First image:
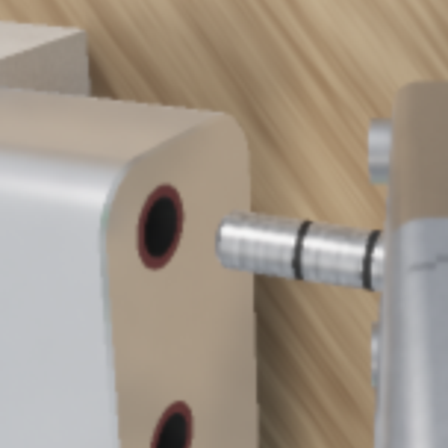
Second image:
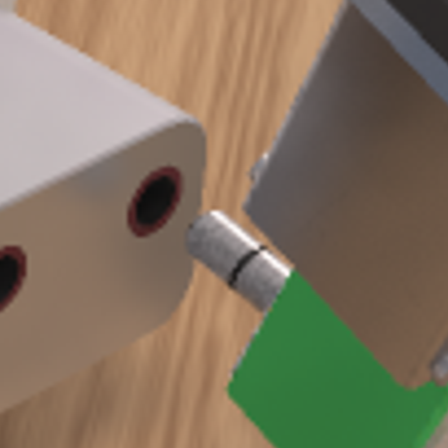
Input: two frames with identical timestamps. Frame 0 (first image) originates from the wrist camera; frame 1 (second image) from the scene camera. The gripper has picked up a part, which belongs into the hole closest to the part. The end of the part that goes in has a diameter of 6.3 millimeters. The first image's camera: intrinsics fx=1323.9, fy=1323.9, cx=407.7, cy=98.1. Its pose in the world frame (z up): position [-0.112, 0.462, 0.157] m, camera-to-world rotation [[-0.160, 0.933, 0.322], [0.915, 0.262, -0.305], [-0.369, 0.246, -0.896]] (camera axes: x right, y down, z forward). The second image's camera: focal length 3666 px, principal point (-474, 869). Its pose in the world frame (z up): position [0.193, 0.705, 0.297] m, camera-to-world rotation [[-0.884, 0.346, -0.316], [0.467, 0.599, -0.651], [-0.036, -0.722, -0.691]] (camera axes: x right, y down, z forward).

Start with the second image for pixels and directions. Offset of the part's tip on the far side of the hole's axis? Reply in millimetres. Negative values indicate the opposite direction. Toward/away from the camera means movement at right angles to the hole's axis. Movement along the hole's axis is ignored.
-0.1
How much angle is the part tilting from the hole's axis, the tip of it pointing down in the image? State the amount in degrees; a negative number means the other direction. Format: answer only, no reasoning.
-8
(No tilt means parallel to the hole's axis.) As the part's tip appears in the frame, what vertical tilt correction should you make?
Tip tilted down
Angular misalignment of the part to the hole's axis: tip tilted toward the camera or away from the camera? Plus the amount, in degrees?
toward, 3°
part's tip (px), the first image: (222, 237)
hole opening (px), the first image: (160, 227)
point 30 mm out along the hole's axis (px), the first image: (415, 266)
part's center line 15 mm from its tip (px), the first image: (356, 257)
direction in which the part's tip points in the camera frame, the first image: [-0.97, -0.12, 0.22]
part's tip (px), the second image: (200, 227)
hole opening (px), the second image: (155, 201)
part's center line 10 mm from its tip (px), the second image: (255, 273)
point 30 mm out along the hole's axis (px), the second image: (334, 308)
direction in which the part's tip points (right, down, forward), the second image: [-0.57, -0.64, 0.51]
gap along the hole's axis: 7.8 mm
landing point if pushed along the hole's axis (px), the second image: (154, 200)
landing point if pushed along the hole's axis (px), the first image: (159, 228)
